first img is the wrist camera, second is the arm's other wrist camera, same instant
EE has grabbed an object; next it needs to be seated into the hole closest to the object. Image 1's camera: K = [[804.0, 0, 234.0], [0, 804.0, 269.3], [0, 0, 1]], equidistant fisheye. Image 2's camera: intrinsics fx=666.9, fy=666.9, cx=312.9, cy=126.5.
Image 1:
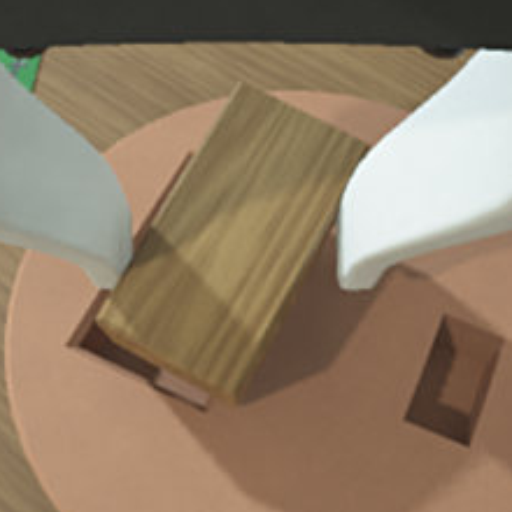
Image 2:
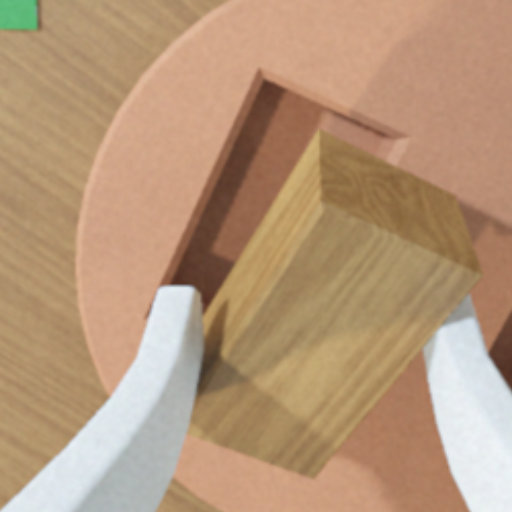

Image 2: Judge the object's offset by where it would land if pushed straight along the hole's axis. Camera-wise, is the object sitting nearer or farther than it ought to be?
farther

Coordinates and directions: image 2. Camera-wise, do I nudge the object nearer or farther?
nearer

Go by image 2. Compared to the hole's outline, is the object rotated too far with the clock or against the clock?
with

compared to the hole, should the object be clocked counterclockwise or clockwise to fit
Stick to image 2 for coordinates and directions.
counterclockwise

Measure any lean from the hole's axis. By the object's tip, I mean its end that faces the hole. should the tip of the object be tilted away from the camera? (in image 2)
yes

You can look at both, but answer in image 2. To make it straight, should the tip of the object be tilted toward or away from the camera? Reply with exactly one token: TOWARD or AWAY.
AWAY

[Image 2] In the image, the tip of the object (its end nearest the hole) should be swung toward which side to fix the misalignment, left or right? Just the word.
left

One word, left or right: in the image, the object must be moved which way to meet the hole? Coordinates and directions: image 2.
left

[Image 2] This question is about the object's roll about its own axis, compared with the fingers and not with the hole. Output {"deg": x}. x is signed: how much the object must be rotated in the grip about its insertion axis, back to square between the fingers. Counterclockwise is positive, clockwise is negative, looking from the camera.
{"deg": 29}

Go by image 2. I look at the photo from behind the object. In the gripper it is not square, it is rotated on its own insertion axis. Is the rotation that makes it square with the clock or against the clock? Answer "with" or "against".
against
